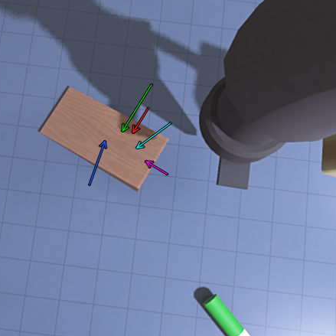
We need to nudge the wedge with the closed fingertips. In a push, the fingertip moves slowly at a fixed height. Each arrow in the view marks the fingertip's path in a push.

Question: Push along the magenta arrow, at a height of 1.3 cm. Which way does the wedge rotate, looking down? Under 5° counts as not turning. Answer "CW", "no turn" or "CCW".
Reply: no turn
